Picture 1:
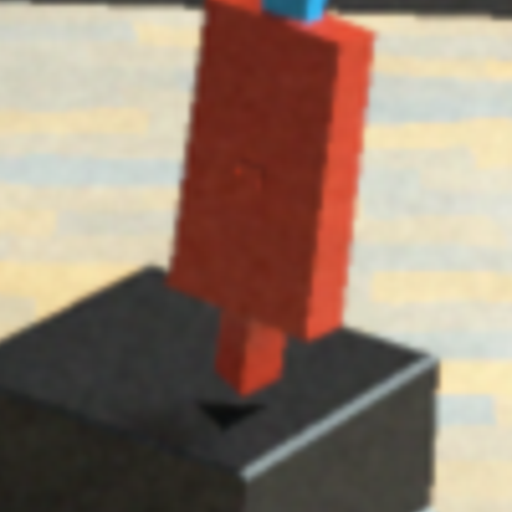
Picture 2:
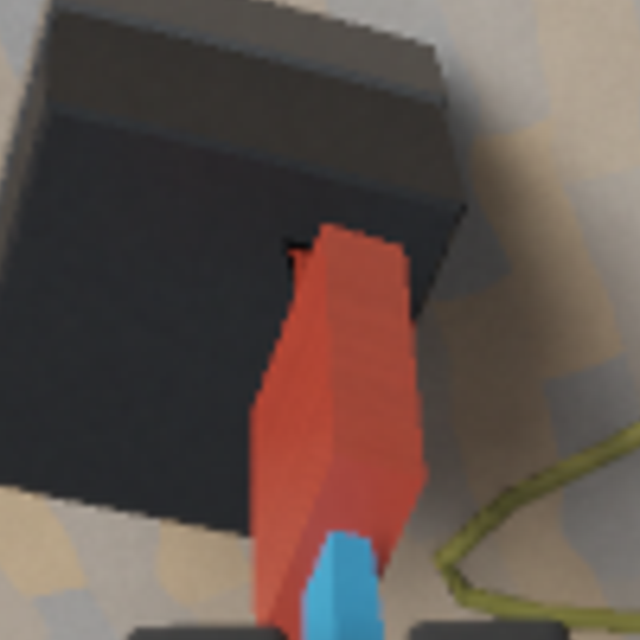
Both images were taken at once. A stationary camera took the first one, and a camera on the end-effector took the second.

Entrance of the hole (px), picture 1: (227, 413)
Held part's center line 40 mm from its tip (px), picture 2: (339, 614)
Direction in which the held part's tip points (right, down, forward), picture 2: [0.00, -0.66, 0.75]
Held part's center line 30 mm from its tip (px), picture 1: (283, 73)
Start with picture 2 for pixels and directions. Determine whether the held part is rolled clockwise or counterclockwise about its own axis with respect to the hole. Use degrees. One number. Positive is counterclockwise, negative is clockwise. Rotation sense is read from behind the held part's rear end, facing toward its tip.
-1
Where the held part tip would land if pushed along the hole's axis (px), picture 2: (320, 253)
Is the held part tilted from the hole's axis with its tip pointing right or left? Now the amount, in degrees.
Right, 2°
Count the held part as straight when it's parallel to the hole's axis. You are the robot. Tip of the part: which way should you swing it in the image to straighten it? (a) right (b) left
b
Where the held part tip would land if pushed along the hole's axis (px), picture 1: (243, 416)
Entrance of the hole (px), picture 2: (318, 271)
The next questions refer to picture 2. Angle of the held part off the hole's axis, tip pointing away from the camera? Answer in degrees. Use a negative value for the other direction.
5
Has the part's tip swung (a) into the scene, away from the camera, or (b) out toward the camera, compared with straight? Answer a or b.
a
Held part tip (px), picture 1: (244, 381)
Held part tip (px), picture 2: (324, 278)
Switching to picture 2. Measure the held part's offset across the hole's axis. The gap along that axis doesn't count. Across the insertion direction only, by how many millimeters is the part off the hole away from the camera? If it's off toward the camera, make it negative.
-1.6 mm
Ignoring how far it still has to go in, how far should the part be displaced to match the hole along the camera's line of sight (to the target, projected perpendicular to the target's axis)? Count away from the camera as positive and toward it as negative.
+1.6 mm
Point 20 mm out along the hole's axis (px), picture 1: (232, 212)
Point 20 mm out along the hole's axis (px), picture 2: (338, 430)
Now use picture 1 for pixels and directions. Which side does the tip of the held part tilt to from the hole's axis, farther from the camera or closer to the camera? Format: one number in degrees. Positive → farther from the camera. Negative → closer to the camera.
-1
